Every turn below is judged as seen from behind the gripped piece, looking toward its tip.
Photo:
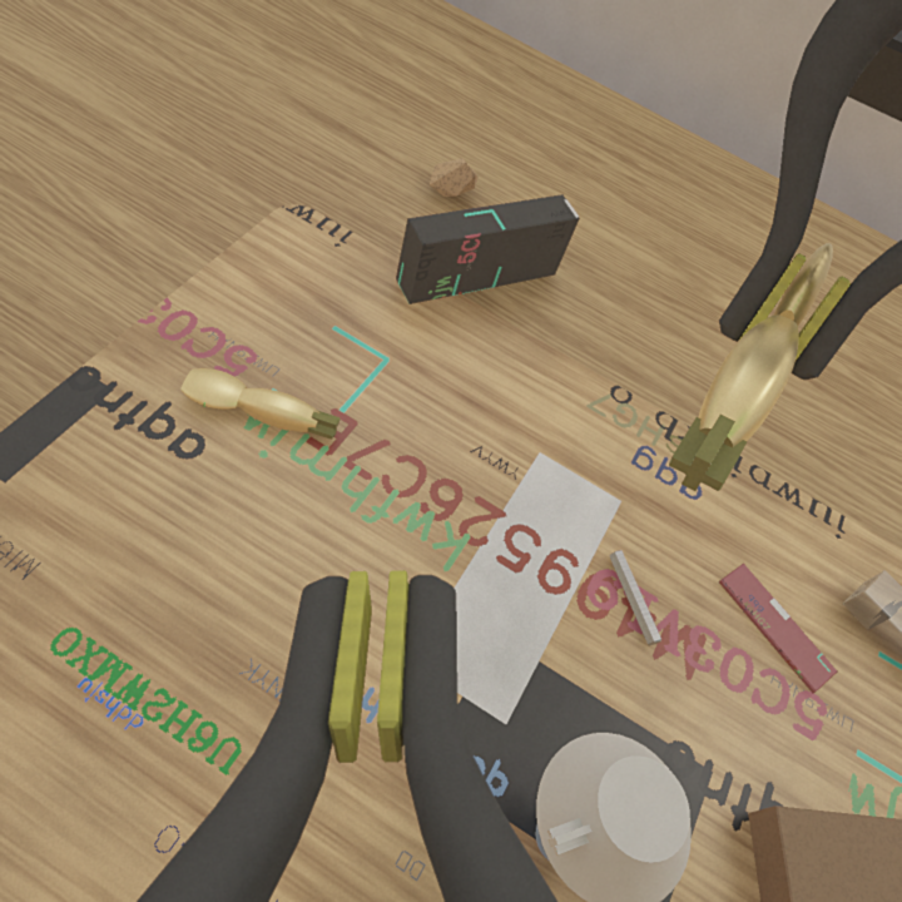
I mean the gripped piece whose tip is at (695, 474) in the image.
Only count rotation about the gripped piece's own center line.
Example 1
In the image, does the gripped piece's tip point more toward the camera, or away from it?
toward
